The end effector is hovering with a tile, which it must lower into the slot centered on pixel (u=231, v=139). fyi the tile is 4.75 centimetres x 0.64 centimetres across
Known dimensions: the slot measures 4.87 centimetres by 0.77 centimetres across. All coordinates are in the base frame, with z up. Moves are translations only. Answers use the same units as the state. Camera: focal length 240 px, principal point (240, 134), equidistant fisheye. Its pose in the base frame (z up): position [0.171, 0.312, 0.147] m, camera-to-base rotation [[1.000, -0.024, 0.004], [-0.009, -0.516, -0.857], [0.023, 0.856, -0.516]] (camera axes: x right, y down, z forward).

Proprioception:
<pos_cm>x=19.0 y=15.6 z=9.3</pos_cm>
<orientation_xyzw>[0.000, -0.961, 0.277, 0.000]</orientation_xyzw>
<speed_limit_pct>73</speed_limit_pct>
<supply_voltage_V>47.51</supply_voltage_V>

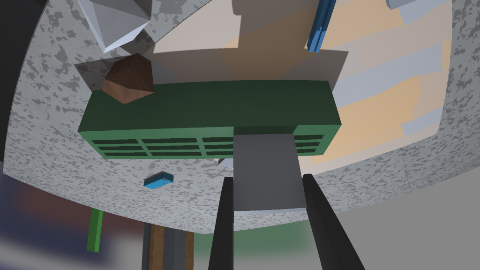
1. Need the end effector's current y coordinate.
15.6 cm
